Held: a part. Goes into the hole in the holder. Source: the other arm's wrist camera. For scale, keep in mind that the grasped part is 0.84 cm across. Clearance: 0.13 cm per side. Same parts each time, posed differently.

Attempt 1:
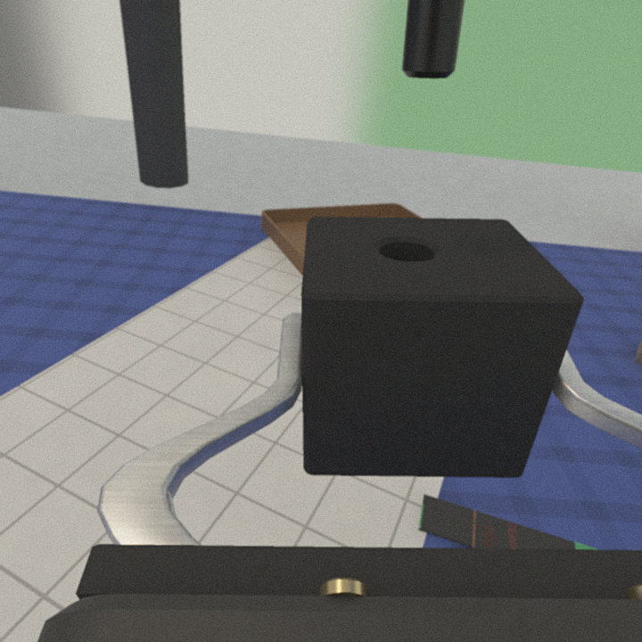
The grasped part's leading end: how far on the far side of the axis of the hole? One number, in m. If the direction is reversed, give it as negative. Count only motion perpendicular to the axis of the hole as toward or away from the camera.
-0.0003

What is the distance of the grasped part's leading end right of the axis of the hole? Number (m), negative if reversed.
0.0000
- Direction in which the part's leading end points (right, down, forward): [-0.01, 0.85, 0.52]

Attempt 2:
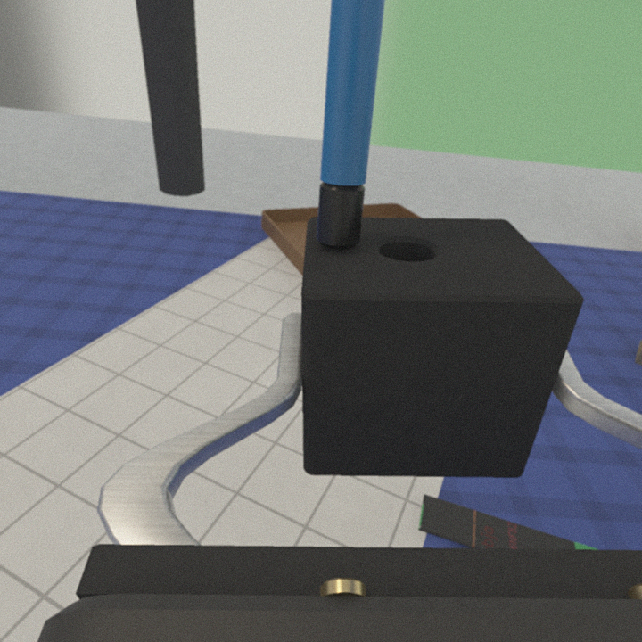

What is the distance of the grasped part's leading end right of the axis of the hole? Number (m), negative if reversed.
-0.0135
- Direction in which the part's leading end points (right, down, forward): [-0.06, 0.89, 0.45]

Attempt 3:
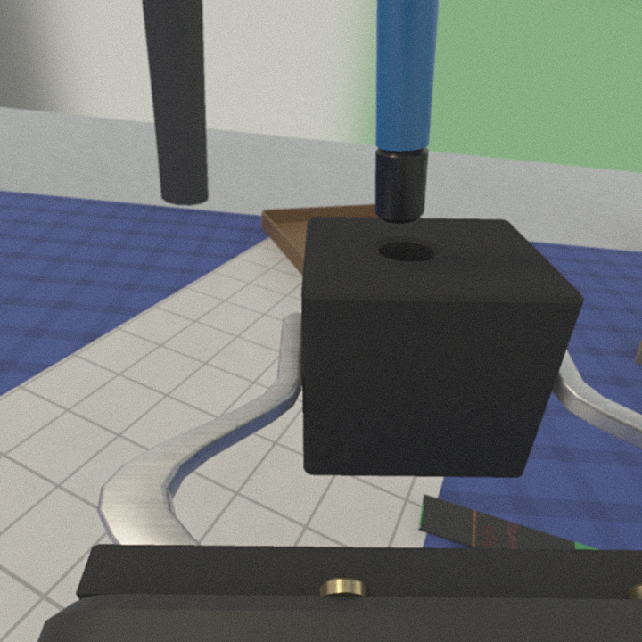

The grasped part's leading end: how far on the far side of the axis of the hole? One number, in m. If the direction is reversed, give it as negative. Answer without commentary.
-0.0071

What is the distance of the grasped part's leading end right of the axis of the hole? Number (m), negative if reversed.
-0.0021
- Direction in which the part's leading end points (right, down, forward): [0.06, 0.83, 0.55]

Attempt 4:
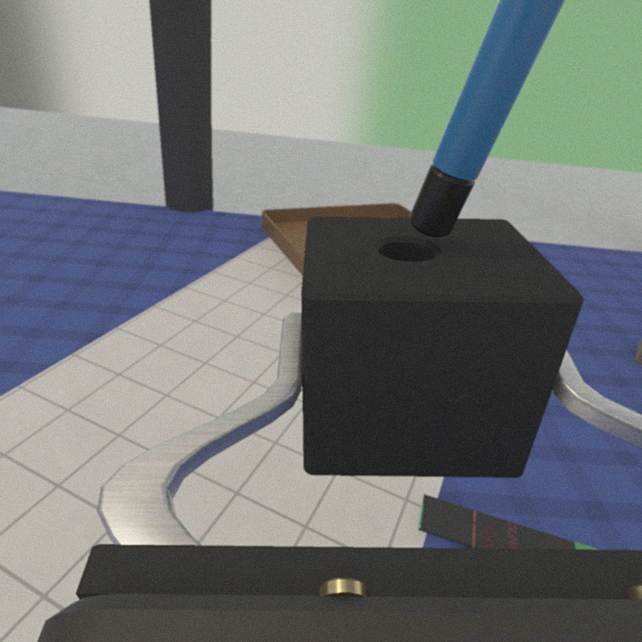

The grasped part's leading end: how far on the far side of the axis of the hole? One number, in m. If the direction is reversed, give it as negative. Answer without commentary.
0.0014

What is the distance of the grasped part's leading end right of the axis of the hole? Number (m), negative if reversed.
0.0034
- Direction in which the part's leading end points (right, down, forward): [-0.25, 0.75, 0.62]

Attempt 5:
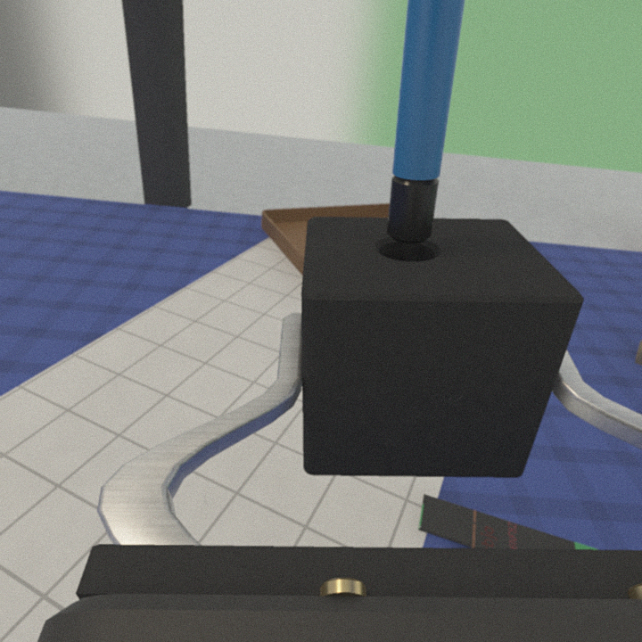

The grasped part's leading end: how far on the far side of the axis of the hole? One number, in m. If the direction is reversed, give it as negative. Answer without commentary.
0.0000

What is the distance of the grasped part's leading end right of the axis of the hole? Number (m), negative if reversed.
0.0000
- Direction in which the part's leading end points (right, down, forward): [-0.01, 0.85, 0.52]

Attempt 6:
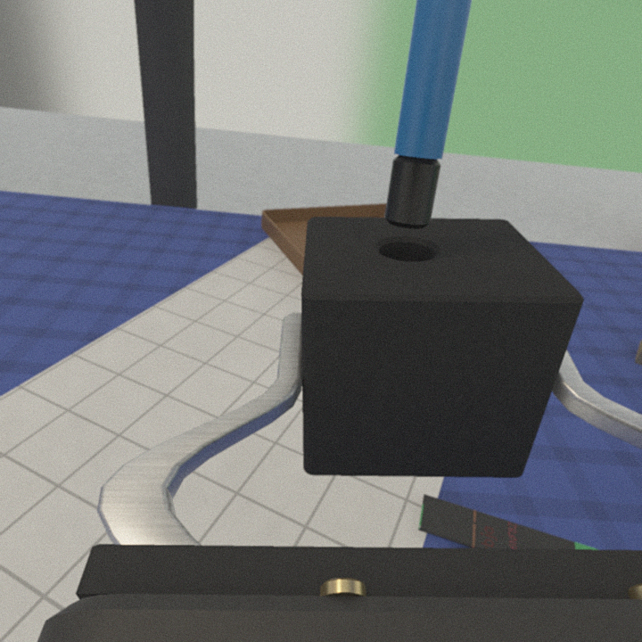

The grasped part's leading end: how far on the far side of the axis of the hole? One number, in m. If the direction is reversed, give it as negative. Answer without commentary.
-0.0023

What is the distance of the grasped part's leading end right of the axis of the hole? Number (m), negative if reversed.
-0.0006
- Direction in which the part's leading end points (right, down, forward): [-0.10, 0.92, 0.38]

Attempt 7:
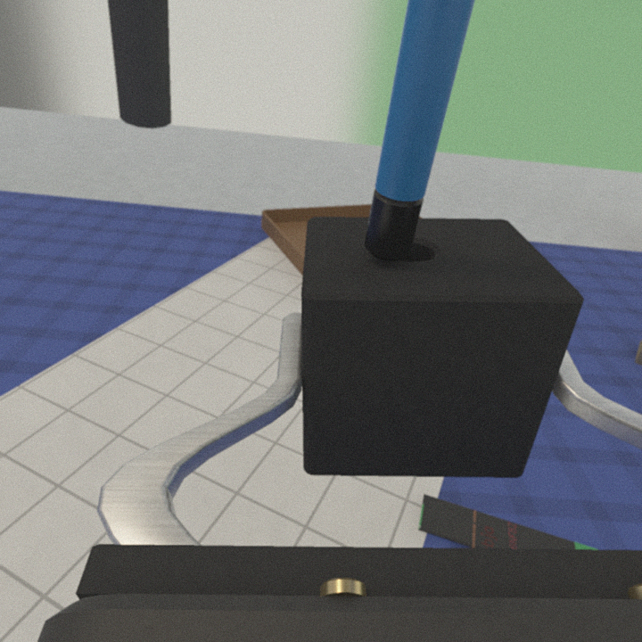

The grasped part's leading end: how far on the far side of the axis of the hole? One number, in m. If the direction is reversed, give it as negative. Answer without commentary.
-0.0063

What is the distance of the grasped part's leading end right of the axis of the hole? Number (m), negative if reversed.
-0.0038
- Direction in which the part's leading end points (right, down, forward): [-0.09, 0.75, 0.65]

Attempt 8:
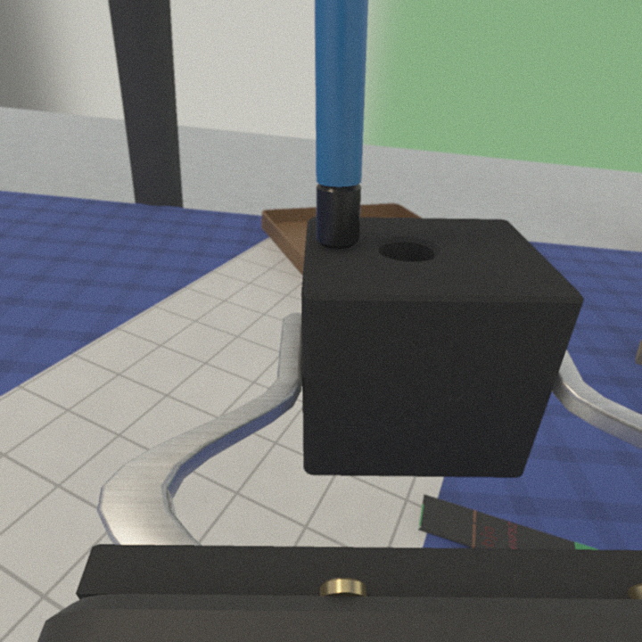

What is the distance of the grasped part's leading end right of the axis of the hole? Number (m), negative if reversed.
-0.0136
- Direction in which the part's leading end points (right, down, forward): [0.00, 0.87, 0.50]
